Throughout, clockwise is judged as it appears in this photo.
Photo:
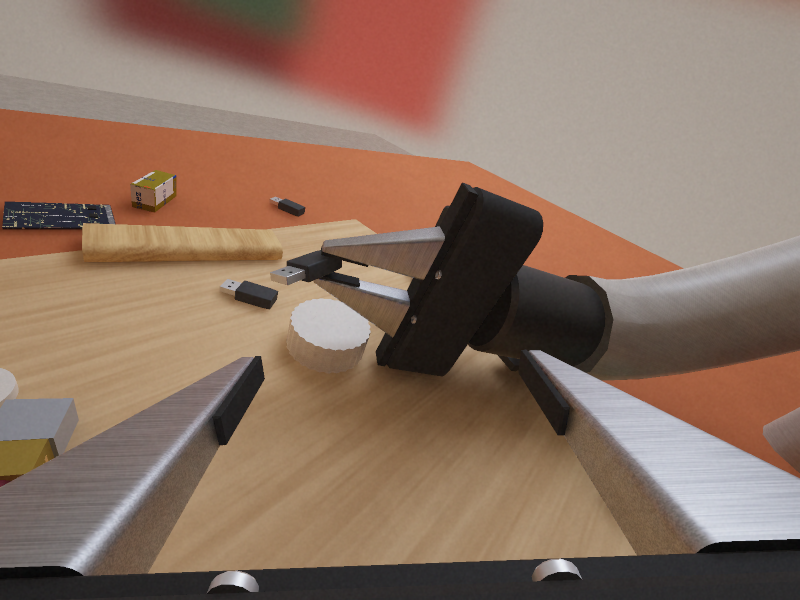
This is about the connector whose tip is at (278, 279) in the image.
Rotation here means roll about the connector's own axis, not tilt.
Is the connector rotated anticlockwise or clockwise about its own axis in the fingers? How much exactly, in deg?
Anticlockwise, 24°
